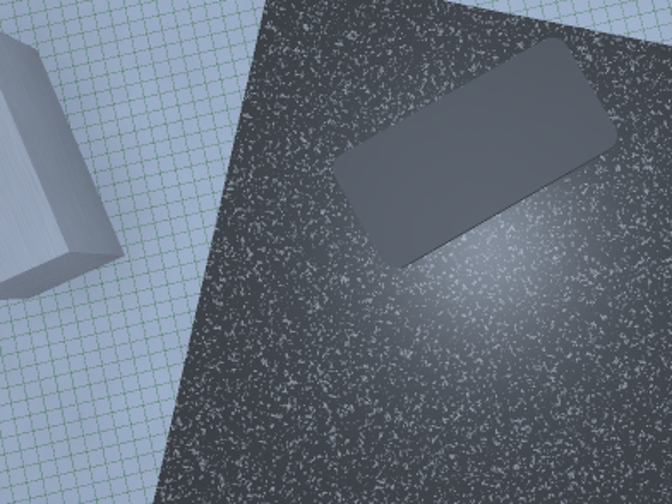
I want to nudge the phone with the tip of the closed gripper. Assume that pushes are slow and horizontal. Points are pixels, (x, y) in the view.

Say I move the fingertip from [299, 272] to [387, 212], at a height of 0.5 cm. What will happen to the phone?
It slides along with almost no turn.

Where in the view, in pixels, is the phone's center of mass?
[475, 153]

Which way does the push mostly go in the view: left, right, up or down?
right
